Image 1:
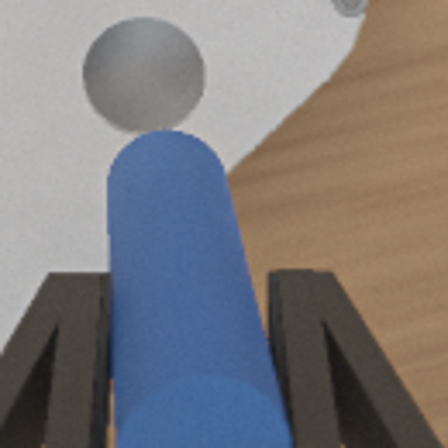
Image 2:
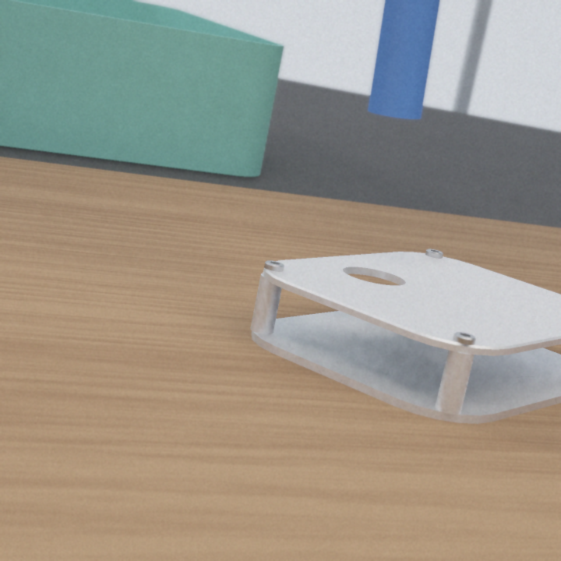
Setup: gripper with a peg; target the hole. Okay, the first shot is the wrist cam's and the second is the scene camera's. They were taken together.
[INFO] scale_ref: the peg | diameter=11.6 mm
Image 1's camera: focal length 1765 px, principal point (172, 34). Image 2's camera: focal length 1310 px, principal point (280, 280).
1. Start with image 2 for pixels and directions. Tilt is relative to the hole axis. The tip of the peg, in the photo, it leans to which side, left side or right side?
right
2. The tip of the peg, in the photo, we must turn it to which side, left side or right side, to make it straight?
left
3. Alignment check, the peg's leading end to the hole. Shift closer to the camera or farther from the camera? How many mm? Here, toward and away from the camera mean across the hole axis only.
0 mm
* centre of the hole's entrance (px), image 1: (143, 77)
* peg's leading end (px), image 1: (166, 187)
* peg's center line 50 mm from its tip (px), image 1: (199, 424)
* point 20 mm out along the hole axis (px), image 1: (139, 128)
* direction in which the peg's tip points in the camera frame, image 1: [-0.05, -0.24, 0.97]
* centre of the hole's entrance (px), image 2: (374, 276)
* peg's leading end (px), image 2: (394, 114)
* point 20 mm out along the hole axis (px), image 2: (393, 188)
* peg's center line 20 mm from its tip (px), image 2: (409, 21)
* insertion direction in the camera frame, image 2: [-0.19, 0.96, 0.23]
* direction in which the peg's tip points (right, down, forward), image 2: [-0.14, 0.96, 0.24]
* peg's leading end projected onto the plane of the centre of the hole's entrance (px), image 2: (360, 272)
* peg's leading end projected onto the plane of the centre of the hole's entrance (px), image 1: (169, 85)
